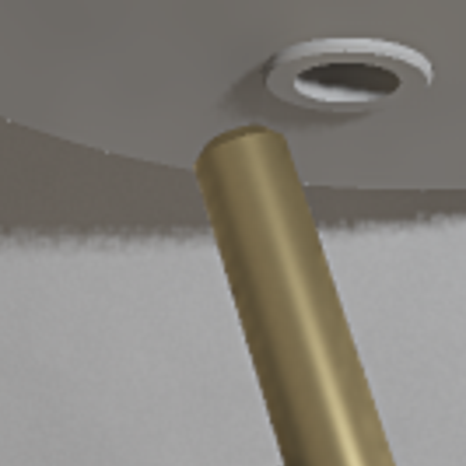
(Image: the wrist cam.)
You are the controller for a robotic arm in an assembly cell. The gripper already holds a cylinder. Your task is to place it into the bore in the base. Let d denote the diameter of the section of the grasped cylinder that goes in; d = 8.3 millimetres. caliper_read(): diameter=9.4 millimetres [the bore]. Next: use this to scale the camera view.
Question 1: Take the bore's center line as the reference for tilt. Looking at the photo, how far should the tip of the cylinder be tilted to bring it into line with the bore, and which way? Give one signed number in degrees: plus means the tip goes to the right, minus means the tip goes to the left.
19°
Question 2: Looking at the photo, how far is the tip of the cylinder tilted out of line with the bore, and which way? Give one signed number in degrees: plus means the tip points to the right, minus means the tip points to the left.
-19°
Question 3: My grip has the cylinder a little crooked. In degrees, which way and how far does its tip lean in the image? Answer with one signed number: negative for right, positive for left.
19°
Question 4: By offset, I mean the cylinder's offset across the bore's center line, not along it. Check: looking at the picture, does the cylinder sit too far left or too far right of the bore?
Too far left
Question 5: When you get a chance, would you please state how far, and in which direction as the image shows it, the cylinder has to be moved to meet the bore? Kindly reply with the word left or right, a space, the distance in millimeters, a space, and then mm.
right 10 mm
